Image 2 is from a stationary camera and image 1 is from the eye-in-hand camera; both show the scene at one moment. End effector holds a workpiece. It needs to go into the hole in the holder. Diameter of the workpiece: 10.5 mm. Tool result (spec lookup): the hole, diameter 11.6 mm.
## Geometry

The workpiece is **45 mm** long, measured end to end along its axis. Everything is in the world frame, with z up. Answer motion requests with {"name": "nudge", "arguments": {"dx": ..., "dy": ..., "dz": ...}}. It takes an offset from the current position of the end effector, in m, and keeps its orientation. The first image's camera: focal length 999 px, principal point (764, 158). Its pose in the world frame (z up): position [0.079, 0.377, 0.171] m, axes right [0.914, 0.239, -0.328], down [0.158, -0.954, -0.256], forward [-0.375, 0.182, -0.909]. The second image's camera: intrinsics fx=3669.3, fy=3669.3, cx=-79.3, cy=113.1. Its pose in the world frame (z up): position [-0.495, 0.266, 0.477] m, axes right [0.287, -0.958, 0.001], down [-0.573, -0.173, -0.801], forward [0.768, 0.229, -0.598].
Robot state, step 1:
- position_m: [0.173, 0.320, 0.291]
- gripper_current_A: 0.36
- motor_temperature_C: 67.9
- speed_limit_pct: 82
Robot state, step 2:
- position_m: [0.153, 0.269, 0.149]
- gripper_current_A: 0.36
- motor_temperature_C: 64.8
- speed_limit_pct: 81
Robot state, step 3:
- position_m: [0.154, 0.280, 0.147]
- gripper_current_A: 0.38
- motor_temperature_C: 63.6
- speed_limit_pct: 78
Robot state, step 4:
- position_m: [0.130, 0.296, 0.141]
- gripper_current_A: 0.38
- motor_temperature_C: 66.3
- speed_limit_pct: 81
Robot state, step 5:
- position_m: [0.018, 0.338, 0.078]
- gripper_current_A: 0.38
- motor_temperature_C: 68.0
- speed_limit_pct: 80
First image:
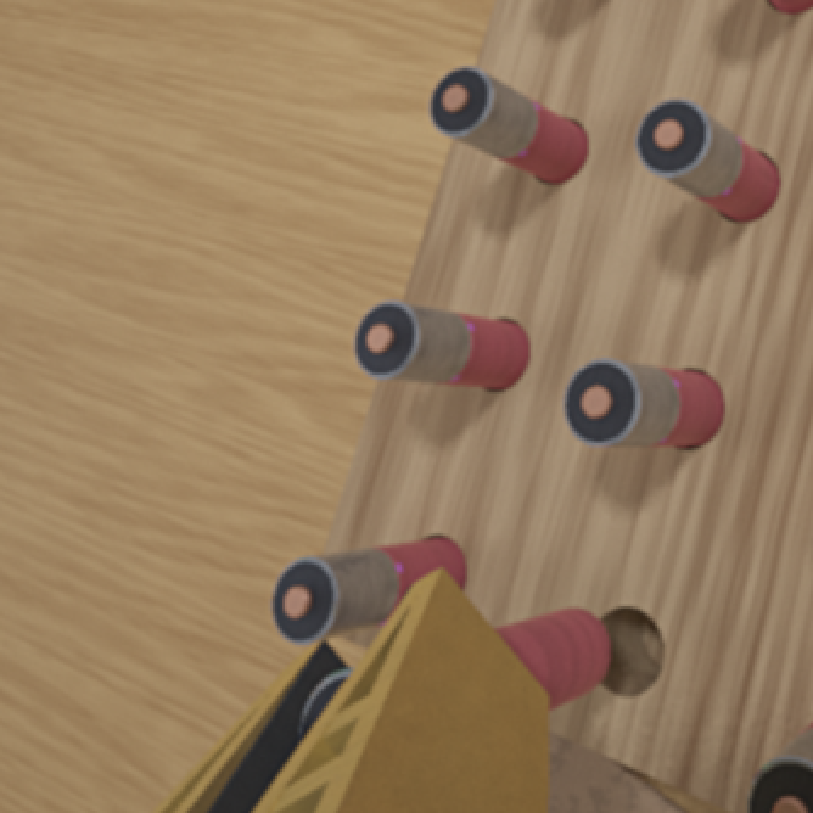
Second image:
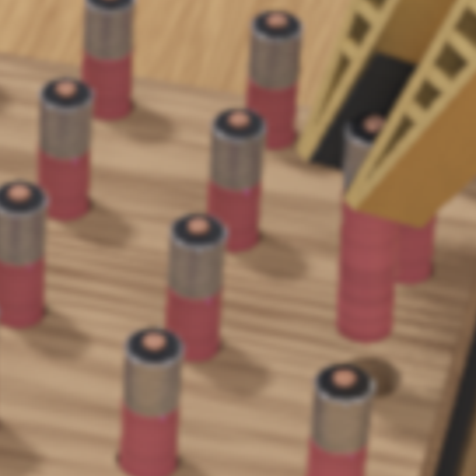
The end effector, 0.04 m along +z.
{"name": "nudge", "arguments": {"dx": 0.000, "dy": 0.000, "dz": 0.040}}

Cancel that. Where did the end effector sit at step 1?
[0.173, 0.320, 0.291]

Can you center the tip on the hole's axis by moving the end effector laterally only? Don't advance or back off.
{"name": "nudge", "arguments": {"dx": 0.002, "dy": -0.002, "dz": 0.000}}

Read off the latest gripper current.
0.38 A
